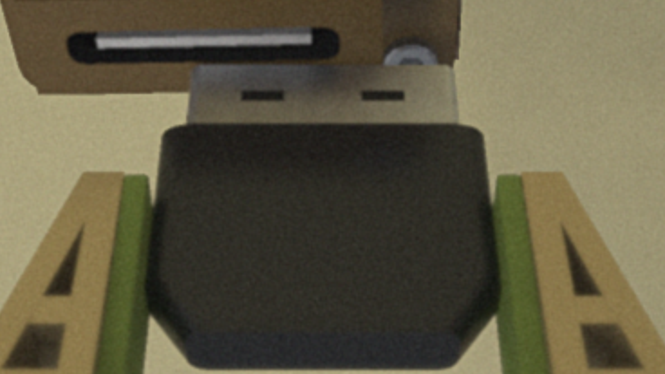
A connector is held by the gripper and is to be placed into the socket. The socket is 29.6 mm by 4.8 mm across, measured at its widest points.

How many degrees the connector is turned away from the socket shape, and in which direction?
2° clockwise

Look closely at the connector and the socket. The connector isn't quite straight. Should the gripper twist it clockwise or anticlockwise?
anticlockwise

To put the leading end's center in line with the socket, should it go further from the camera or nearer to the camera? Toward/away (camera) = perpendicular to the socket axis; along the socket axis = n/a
Nearer

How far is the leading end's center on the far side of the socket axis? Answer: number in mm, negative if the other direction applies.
+3.2

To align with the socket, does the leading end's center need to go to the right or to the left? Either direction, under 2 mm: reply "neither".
Left

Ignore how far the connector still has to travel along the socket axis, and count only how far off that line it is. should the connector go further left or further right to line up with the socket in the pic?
further left

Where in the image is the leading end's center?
(322, 77)

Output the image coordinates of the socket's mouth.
(203, 46)

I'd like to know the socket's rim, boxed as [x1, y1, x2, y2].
[65, 27, 340, 64]

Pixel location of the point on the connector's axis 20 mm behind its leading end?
(322, 215)

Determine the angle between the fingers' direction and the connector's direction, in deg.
0

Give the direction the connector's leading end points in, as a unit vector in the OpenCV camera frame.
[0.00, -0.72, 0.69]

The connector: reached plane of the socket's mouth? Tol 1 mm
Yes

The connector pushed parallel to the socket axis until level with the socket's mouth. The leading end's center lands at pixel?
(322, 75)

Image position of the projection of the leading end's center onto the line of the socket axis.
(203, 47)
